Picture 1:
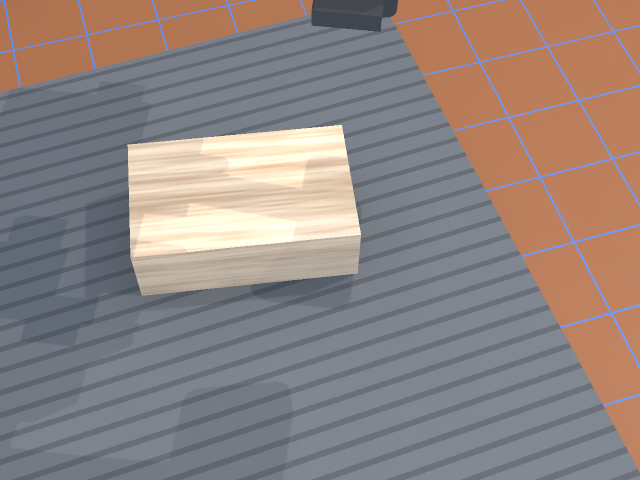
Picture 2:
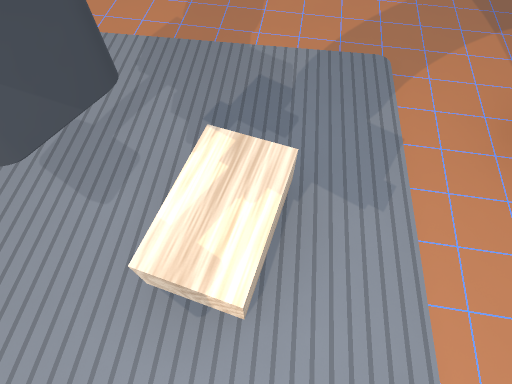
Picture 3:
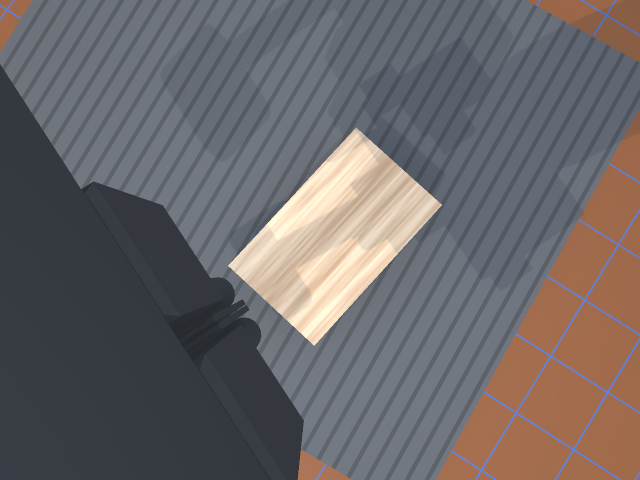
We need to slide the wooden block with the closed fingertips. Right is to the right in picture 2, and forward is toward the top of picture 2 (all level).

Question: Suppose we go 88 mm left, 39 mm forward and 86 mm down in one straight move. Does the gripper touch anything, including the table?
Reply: No
